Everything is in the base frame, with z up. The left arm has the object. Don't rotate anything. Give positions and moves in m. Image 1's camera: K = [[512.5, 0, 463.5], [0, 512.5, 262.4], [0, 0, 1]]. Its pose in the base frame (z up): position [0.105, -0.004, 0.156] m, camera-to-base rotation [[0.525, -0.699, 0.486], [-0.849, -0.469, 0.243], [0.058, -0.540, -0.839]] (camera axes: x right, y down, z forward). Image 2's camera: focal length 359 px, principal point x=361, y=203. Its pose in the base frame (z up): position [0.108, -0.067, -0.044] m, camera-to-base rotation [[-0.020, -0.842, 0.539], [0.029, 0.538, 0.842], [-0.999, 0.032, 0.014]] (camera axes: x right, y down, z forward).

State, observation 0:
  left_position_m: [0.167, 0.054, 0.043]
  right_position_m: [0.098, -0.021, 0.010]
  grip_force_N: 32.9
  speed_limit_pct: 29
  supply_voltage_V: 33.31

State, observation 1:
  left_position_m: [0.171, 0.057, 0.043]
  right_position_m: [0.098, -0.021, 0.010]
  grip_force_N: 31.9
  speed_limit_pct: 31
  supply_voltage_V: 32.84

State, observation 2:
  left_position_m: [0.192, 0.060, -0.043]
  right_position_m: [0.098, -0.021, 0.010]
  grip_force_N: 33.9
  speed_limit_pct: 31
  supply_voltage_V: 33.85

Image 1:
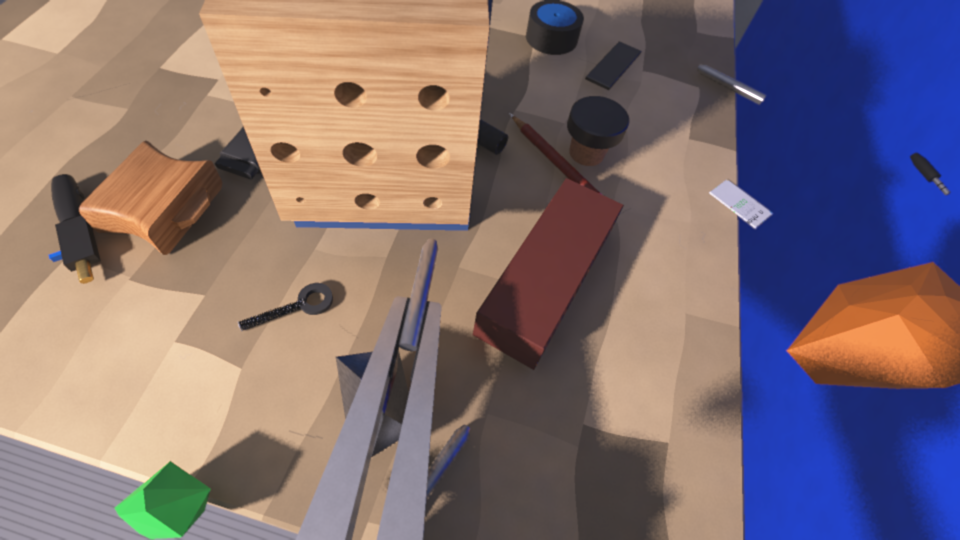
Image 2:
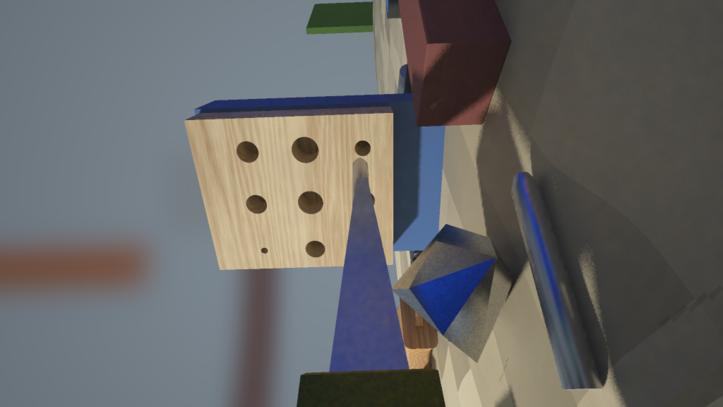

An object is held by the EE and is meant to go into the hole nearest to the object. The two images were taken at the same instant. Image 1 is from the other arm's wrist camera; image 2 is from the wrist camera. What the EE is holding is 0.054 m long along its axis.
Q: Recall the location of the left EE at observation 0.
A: [0.167, 0.054, 0.043]

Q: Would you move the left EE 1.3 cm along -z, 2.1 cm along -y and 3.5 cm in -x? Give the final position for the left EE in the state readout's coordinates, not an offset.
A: [0.157, 0.039, -0.056]
